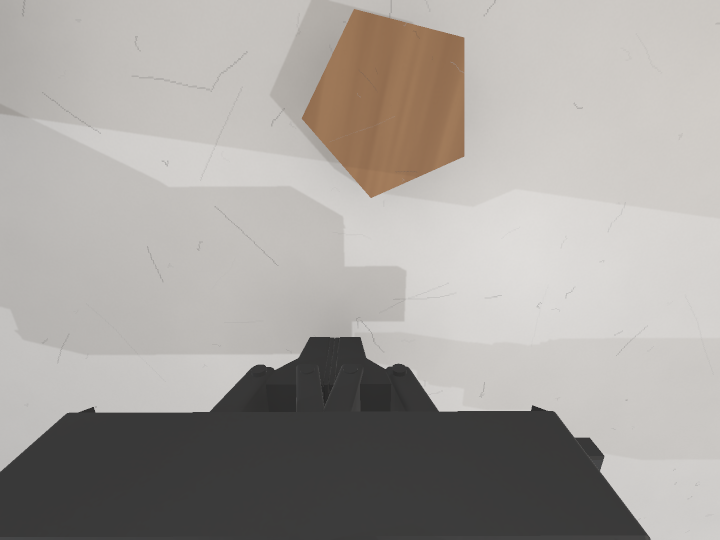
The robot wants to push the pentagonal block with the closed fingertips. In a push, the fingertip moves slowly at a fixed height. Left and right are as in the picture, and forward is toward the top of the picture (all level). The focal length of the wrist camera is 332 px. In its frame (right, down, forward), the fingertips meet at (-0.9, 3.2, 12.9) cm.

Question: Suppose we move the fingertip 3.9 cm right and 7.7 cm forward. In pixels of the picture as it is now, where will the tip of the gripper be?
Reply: (456, 136)

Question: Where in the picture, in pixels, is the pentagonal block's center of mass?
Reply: (388, 112)

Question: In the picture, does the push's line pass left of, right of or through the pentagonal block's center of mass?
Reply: Right of it

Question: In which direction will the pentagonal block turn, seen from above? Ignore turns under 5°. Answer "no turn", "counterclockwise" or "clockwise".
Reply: counterclockwise
